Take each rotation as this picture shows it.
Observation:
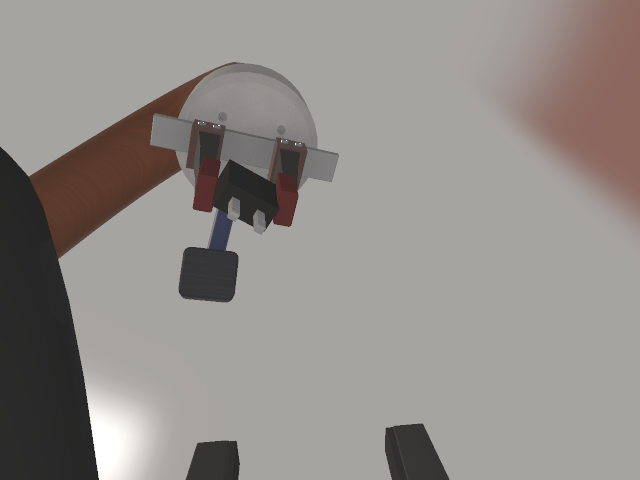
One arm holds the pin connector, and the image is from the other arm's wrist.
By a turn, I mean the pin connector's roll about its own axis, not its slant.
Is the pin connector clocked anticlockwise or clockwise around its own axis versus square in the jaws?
clockwise
